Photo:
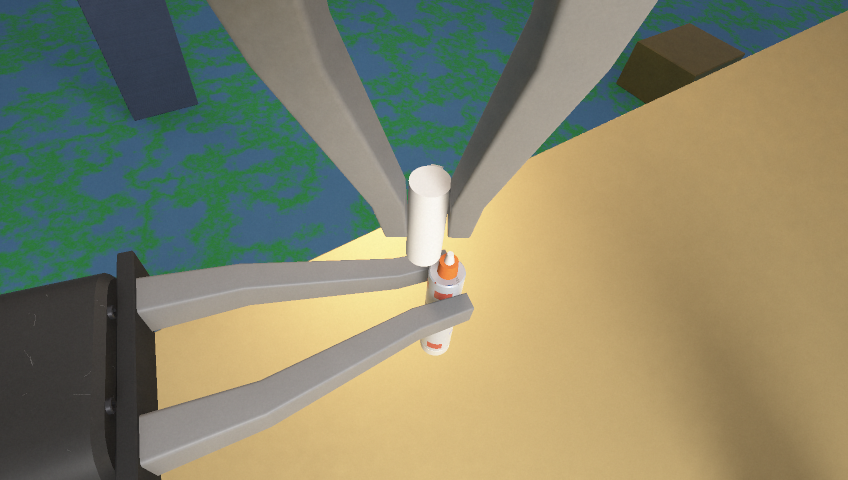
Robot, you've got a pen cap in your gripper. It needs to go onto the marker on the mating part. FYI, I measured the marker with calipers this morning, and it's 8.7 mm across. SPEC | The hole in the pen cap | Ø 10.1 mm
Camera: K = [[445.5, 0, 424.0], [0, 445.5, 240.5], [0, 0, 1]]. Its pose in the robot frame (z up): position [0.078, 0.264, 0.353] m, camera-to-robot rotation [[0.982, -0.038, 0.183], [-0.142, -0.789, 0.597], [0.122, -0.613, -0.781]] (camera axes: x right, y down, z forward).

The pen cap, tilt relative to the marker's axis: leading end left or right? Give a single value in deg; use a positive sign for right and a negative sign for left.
0
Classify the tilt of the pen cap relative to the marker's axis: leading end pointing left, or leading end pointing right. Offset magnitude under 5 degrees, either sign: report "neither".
neither
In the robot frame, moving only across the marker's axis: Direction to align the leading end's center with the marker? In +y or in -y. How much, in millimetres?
-y, 1.7 mm
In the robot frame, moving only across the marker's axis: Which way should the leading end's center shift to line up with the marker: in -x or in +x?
+x
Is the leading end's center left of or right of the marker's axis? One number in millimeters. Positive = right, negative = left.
-10.8
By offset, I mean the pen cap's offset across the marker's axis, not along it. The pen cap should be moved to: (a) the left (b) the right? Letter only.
b
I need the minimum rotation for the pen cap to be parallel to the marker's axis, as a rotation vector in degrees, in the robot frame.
[-1, 0, 0]
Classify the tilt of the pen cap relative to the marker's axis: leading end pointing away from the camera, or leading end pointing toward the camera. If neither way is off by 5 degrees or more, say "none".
none
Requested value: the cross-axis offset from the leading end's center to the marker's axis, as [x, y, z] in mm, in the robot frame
[10.6, -1.7, 0.7]
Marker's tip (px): [450, 253]
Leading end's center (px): [423, 252]
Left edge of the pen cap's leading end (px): [406, 249]
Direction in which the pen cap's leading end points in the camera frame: [-0.06, 0.58, 0.81]
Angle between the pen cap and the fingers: 16 degrees
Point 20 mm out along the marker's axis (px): [456, 222]
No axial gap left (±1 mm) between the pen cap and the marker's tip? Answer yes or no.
Yes
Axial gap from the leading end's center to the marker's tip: 0.3 mm
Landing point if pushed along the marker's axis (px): [423, 252]
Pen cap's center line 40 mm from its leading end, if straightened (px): [430, 180]
